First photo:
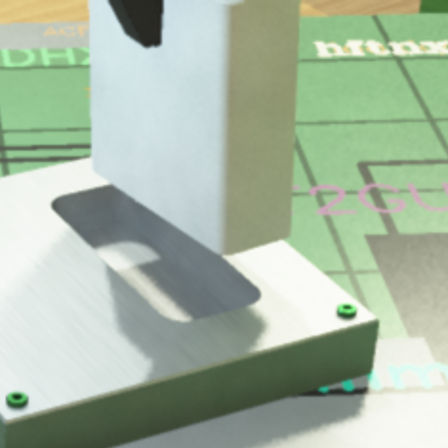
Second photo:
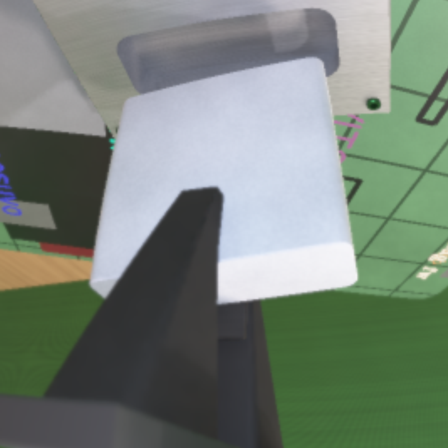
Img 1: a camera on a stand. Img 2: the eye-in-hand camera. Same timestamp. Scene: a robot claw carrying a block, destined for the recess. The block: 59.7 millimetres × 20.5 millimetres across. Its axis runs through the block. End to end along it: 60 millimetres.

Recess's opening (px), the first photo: [152, 247]
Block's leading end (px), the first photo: [187, 201]
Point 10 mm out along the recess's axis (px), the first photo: [154, 211]
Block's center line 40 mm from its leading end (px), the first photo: [189, 42]
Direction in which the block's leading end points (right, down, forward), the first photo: [0.05, 0.84, 0.54]
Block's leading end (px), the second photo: [226, 100]
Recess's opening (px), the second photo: [226, 55]
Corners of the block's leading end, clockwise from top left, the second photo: [120, 99], [321, 54], [331, 106], [147, 143]
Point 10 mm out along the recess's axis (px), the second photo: [222, 76]
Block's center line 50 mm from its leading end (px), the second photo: [221, 246]
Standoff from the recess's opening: 11.2 mm
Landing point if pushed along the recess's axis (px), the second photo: [229, 76]
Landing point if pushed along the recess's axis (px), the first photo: [184, 241]
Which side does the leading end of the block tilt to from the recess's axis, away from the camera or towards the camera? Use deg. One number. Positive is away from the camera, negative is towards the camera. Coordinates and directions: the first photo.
-3.2
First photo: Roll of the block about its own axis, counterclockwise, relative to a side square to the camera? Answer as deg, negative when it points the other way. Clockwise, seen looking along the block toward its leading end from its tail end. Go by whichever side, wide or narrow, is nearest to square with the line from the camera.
33.8
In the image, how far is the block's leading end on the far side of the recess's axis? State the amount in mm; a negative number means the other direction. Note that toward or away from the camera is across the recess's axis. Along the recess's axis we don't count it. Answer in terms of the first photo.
3.7
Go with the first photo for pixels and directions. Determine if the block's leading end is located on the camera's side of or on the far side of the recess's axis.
Far side
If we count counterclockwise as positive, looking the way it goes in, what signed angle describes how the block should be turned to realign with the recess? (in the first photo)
-2.8°
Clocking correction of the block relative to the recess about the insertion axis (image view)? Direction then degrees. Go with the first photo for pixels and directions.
CW 2.8 deg
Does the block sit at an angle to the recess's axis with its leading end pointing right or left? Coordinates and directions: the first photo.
Right
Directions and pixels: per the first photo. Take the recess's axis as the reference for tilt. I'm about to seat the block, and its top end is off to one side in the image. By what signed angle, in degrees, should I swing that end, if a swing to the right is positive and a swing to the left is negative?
3.3°
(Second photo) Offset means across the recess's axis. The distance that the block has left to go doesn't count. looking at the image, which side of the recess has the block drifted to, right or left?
right
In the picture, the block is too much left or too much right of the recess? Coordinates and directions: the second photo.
Too much right
